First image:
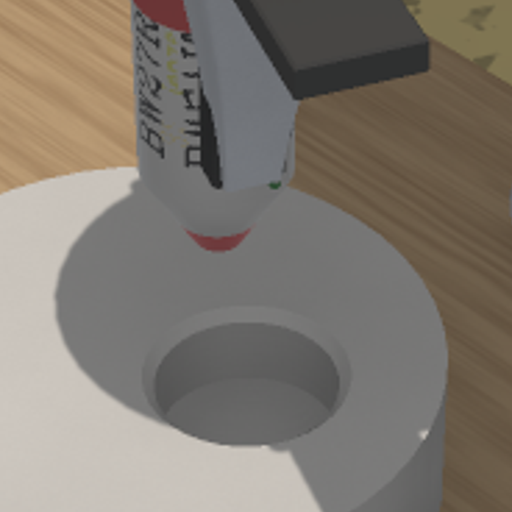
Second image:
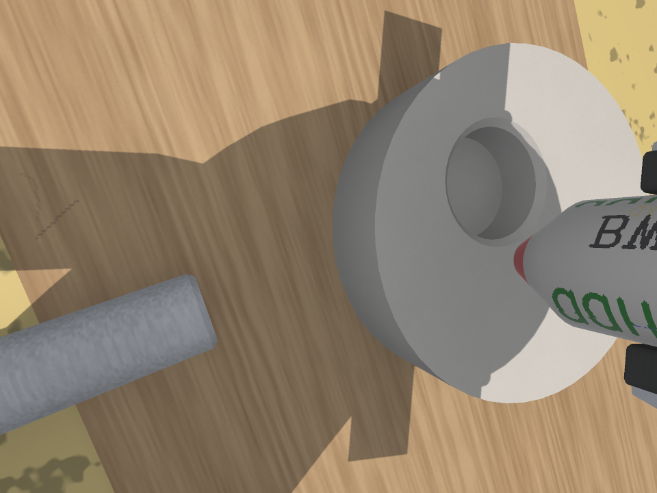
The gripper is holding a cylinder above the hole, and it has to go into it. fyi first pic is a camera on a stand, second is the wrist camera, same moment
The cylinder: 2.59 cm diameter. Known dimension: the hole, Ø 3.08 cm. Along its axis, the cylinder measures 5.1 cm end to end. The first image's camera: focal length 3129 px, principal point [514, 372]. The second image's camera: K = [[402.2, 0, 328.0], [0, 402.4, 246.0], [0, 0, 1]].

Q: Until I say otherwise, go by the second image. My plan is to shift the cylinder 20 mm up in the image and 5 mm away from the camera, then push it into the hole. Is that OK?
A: Yes. It's already straight, so go ahead.
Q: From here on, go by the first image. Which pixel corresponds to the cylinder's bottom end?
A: [218, 235]
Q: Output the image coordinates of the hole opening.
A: [246, 374]
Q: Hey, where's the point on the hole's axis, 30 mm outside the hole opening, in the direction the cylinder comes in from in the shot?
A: [244, 235]
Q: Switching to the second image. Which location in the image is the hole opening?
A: [498, 182]
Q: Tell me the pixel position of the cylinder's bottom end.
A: [527, 259]
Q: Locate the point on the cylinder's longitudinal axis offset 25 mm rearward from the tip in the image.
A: [641, 268]
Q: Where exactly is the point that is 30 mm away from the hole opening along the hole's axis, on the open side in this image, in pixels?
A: [611, 165]
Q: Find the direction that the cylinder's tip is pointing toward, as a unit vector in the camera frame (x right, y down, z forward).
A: [-0.35, -0.04, 0.94]
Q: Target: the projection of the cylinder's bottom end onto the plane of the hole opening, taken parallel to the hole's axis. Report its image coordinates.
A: [485, 256]
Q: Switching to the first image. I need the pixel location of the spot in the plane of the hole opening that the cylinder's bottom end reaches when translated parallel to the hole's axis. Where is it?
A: [219, 297]
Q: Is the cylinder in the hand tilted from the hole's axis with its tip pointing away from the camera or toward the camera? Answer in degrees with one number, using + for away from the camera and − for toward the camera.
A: 0
